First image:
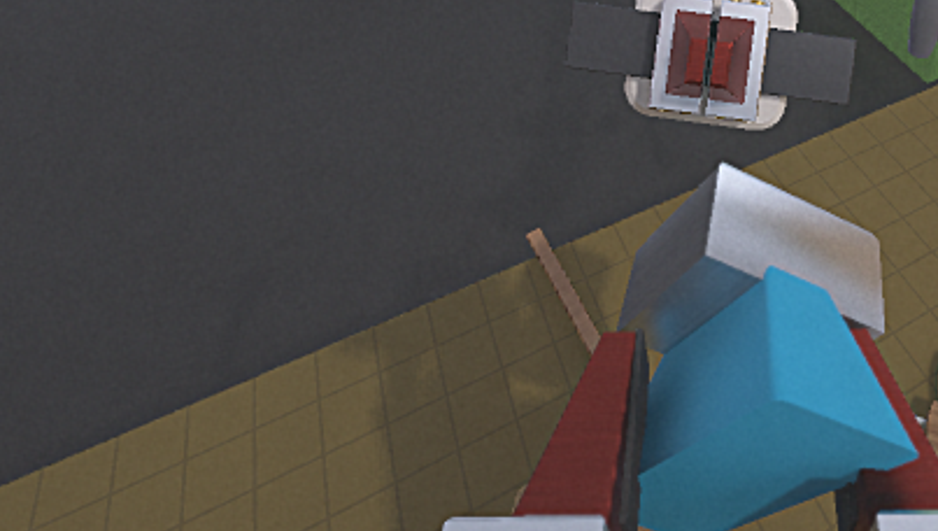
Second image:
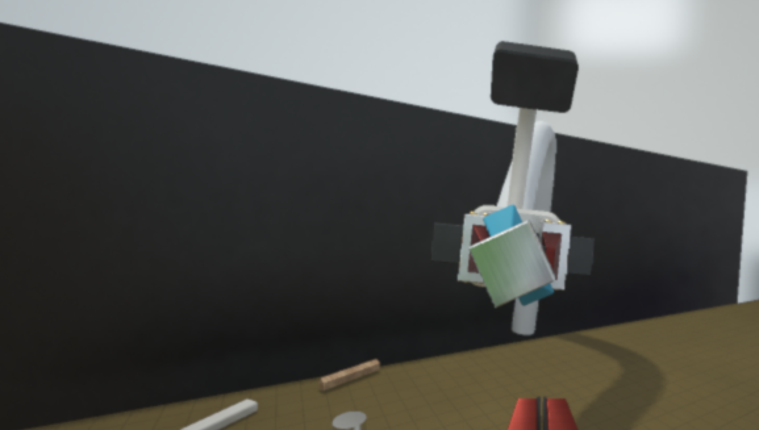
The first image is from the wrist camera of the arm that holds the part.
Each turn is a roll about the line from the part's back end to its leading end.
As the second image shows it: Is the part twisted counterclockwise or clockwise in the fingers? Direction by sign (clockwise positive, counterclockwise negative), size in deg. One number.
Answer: -30
